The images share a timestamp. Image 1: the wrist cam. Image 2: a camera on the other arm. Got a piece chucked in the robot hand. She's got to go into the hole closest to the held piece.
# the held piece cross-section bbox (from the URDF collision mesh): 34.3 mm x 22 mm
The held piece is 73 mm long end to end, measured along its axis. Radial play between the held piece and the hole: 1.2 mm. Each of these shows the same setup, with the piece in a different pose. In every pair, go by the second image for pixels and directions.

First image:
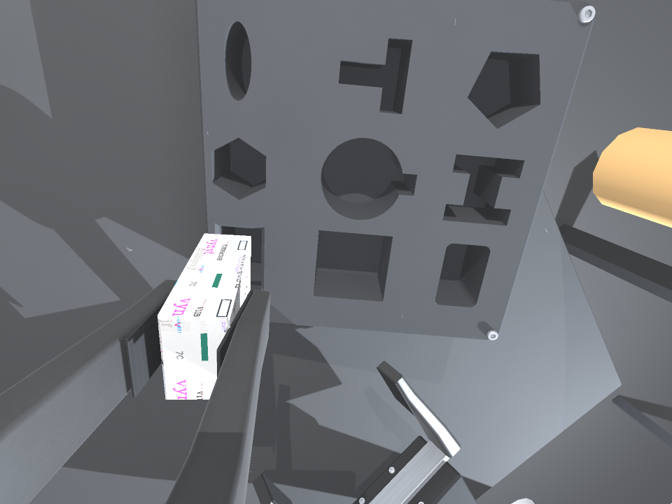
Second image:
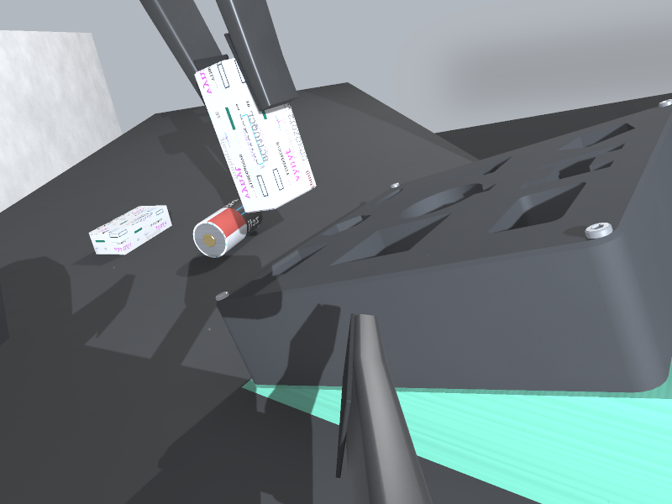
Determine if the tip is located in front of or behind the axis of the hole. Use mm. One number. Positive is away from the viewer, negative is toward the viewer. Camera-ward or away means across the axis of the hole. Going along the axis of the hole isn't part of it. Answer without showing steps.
+5.1

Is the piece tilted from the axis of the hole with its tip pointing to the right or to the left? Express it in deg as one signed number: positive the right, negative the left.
-4
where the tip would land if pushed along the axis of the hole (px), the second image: (305, 252)

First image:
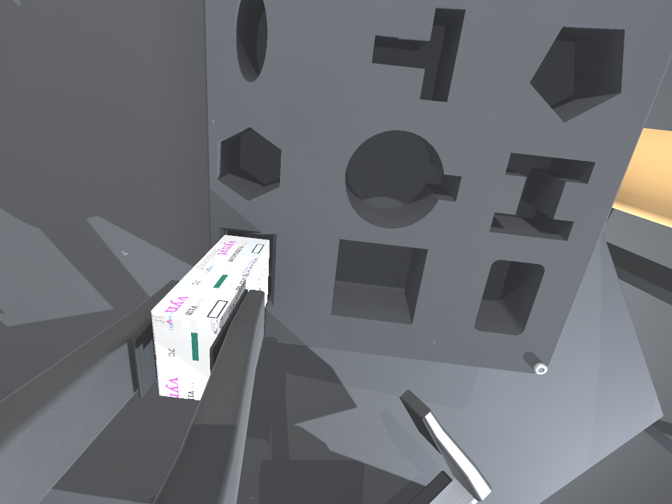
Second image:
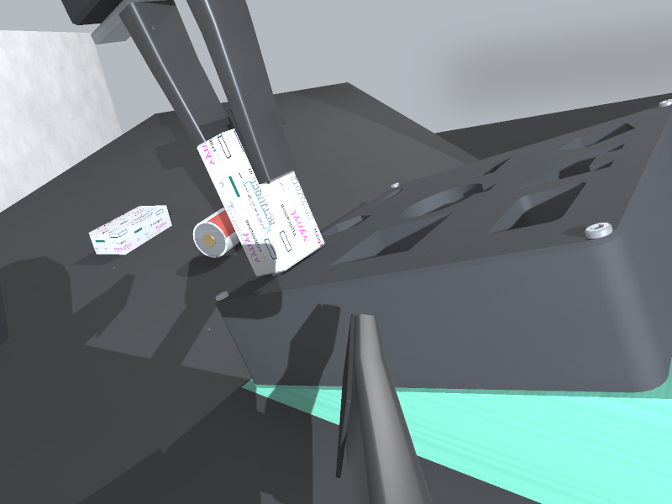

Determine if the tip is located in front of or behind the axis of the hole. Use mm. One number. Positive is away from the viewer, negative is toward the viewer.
0.0

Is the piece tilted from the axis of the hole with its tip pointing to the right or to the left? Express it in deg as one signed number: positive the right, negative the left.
0
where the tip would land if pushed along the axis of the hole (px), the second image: (291, 260)

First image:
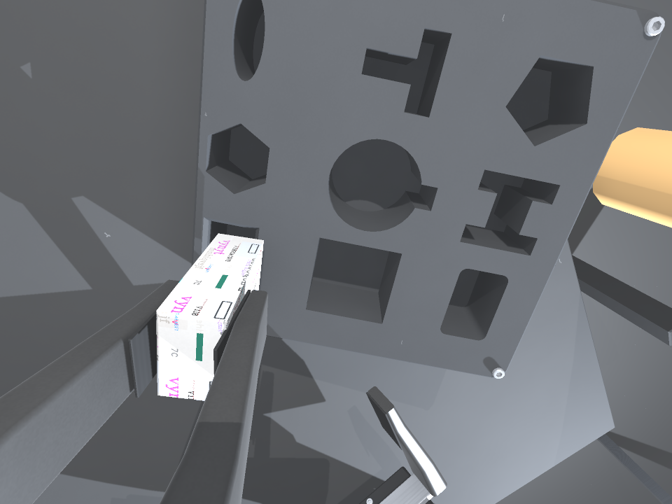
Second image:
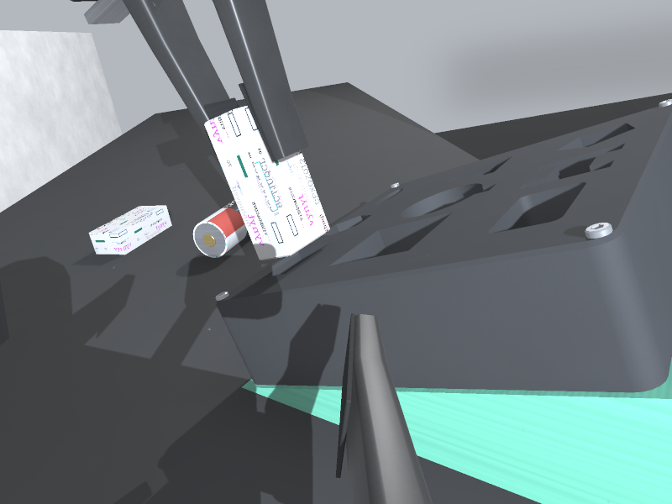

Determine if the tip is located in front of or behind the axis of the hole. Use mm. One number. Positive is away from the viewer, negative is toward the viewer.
-5.7

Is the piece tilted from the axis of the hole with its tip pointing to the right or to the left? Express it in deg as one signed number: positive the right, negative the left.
-2
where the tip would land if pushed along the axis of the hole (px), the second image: (301, 258)
